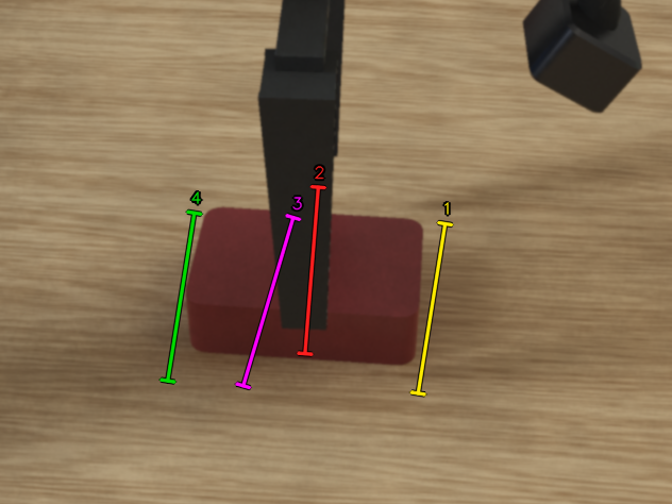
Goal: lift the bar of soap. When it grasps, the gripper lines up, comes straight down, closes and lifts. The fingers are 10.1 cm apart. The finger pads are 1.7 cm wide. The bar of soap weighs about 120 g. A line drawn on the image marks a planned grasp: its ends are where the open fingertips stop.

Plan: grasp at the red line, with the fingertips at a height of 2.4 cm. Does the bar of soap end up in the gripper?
Yes.
